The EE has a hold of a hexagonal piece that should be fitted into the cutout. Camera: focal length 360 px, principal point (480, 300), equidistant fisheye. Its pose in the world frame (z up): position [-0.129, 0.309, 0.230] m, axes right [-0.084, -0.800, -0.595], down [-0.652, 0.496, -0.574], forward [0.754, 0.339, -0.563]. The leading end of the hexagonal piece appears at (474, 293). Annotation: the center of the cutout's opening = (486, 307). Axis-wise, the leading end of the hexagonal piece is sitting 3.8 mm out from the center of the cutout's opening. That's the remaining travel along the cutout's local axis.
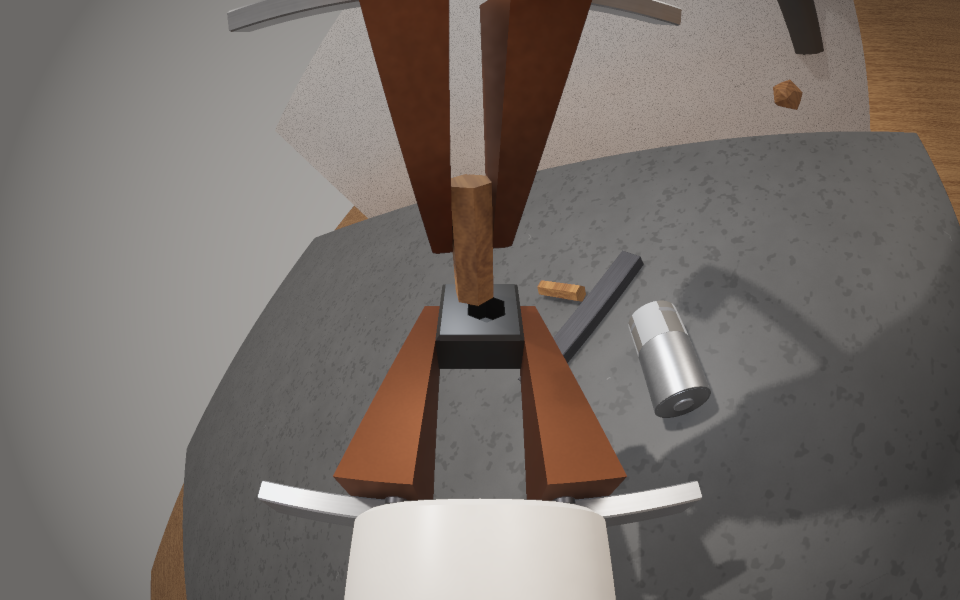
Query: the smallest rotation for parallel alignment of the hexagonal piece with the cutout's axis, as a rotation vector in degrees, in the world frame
[2, -2, -2]
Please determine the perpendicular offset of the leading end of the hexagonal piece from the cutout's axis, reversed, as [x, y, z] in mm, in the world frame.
[-3.5, -3.2, -2.3]
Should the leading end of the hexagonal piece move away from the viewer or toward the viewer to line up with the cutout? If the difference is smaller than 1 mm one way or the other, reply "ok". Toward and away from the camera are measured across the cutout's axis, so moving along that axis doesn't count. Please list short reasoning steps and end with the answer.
Tip at (474, 293), cutout at (486, 307)
Gap along the axis ≈ 3.8 mm
Pushed straight in, it lands at (474, 302)
Its miss has a component of 5.9 px away from the viewer
Scale that way ≈ 1.84 px/mm
Offset = 5.9 / 1.84 = 3.2 mm
So: Toward
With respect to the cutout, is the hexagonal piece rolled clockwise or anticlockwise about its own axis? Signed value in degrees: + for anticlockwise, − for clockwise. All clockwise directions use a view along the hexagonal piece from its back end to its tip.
12
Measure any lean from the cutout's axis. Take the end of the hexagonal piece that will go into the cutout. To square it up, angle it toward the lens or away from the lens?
Away from the lens
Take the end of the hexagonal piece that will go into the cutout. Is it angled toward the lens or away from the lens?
Toward the lens
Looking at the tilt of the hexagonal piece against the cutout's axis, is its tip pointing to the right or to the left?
Right
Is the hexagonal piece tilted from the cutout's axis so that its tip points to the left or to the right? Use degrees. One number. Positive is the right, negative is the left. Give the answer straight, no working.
2
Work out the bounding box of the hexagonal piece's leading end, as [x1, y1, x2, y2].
[456, 283, 492, 305]
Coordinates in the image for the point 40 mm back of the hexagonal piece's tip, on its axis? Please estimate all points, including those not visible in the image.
(469, 184)
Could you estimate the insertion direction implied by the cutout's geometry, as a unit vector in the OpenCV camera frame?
[0.00, 0.77, 0.64]
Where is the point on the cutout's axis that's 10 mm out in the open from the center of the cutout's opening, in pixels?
(486, 285)
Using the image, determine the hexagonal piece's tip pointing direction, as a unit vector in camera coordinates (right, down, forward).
[0.03, 0.80, 0.60]
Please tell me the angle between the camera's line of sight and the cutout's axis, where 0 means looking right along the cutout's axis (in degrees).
49 degrees
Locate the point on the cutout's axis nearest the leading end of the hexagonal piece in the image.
(486, 299)
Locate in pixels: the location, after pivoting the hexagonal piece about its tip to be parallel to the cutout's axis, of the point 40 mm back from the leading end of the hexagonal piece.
(473, 186)
